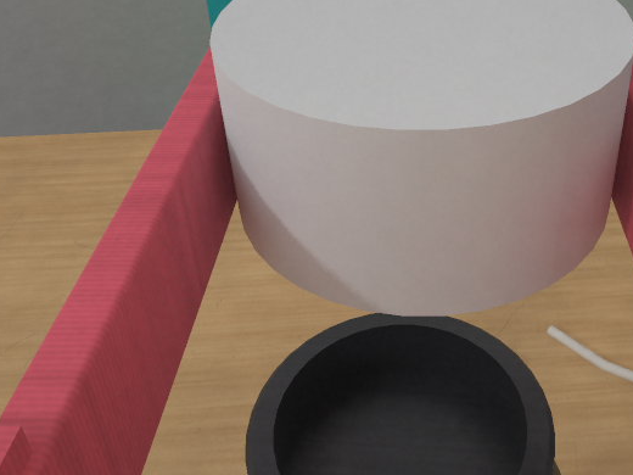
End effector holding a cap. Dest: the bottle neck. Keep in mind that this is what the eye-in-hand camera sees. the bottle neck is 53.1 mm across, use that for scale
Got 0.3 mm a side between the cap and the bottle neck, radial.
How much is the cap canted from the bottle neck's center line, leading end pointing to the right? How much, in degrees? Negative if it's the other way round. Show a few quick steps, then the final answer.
Leading end at (423,180)
20 mm back along its center line: (423,68)
If it were straight, that would be at (423,67)
The difference has a component of 0.1 px to the left
At about 6.98 px/mm, that's 0.1 / 6.98 = 0.0 mm
Its back end leans asin(0.0 / 20) = 0° that way
Answer: 0

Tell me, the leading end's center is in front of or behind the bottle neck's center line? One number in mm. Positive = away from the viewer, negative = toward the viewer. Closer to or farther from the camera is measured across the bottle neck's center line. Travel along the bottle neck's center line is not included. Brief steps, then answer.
Leading end at (423,180), bottle neck at (400,419)
Gap along the axis ≈ 41.9 mm
Pushed straight on, it lands at (425,363)
Its miss has a component of 55.1 px away from the viewer
Scale that way ≈ 4.63 px/mm
Offset = 55.1 / 4.63 = 11.9 mm
Answer: 11.9

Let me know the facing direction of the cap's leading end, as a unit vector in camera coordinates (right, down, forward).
[0.01, 0.85, 0.53]

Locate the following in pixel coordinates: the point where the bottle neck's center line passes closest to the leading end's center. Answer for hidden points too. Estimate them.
(394,230)
